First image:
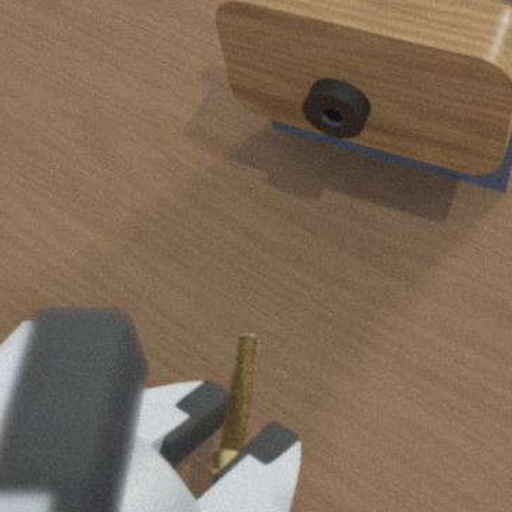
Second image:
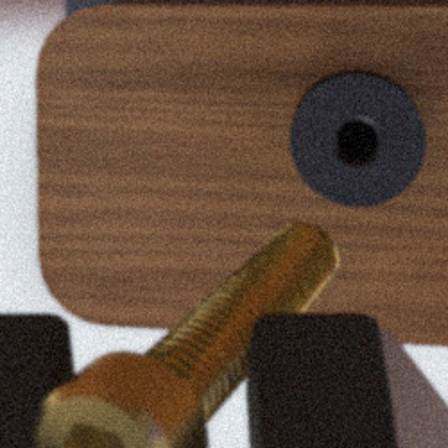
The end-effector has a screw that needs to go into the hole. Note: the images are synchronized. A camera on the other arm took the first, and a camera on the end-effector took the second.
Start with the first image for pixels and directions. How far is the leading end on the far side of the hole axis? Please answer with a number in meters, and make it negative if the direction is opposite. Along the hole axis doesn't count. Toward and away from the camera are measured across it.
+0.0018
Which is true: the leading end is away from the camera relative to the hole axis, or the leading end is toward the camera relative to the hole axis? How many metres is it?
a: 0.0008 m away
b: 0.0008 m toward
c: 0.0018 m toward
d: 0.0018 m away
d
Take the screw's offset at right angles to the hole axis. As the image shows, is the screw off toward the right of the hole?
Yes
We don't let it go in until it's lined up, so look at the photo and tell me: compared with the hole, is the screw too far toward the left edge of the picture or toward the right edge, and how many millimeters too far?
Toward the right edge, 6.1 mm
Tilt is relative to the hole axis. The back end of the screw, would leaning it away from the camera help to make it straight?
Yes
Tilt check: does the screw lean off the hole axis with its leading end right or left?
left
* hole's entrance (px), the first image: (332, 117)
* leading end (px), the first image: (249, 338)
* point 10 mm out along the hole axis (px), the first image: (321, 140)
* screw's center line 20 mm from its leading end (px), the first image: (237, 413)
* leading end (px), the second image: (307, 253)
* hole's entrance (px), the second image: (357, 141)
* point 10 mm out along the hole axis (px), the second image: (358, 153)
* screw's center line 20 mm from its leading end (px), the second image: (212, 350)
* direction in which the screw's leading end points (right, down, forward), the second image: [0.45, -0.14, 0.88]
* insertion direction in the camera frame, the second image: [0.17, -0.07, 0.98]
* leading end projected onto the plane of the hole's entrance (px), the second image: (323, 118)
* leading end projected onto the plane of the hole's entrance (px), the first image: (348, 128)
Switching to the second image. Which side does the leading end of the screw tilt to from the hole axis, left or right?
right
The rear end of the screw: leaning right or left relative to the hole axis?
left
